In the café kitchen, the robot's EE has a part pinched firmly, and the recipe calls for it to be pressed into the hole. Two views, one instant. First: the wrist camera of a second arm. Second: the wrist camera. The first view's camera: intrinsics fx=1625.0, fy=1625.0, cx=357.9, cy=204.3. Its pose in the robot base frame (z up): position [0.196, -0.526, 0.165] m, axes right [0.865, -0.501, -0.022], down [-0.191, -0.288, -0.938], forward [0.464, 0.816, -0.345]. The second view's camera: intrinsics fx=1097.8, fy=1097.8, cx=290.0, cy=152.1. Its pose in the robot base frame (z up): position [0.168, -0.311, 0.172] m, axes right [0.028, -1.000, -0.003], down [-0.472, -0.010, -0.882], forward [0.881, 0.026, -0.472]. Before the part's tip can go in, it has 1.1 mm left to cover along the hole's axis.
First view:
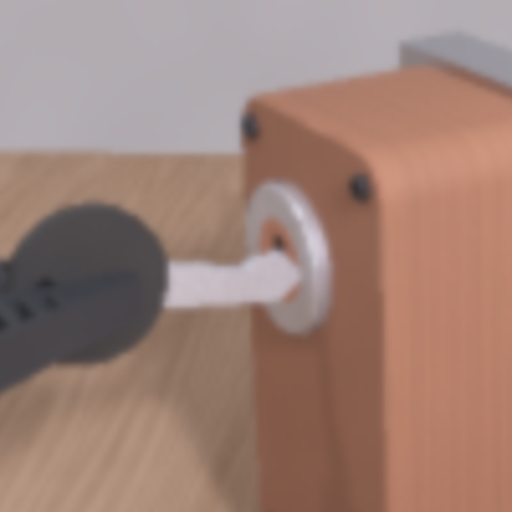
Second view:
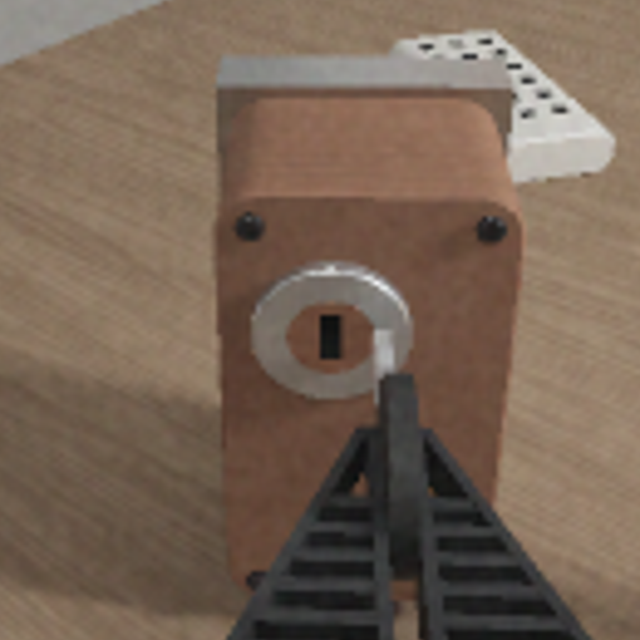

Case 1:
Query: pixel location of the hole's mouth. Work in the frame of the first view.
(279, 259)
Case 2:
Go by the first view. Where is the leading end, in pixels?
(295, 273)
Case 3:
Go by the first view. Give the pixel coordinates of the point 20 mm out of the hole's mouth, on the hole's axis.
(163, 286)
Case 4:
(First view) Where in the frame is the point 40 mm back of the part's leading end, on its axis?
(47, 287)
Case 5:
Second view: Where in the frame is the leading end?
(380, 340)
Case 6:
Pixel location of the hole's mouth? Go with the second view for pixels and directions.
(331, 338)
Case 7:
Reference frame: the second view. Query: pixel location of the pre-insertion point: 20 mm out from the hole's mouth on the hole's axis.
(331, 429)
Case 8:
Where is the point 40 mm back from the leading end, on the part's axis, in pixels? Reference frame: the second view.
(400, 504)
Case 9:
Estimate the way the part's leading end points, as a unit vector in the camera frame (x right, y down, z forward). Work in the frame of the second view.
[0.02, -0.31, 0.95]
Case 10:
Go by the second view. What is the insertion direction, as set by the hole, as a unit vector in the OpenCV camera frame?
[0.03, -0.47, 0.88]
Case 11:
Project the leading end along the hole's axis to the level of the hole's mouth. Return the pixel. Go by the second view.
(380, 335)
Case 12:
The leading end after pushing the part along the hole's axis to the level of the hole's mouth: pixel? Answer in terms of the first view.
(301, 271)
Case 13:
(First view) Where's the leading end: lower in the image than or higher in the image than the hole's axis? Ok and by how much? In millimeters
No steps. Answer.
Lower, 2.6 mm
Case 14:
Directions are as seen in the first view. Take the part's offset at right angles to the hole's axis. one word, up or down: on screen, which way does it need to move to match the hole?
up
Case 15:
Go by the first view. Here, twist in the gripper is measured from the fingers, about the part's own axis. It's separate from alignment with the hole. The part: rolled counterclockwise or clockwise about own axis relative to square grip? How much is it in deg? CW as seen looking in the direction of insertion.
0 degrees
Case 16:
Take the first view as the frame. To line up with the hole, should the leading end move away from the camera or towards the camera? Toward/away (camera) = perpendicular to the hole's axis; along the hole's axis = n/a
Away
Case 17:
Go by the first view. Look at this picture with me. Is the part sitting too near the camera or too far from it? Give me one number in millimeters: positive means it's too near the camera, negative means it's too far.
+7.0 mm
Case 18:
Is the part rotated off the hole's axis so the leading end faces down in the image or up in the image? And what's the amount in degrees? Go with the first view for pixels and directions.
Down, 9 degrees
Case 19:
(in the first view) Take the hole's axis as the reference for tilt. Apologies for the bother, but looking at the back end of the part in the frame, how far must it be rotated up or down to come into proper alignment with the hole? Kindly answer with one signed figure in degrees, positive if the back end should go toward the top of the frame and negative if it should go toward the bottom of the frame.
-9°
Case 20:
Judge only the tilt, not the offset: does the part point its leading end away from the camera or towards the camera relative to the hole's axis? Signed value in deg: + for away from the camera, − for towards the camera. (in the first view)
5
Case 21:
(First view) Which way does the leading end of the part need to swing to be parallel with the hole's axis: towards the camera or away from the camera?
Towards
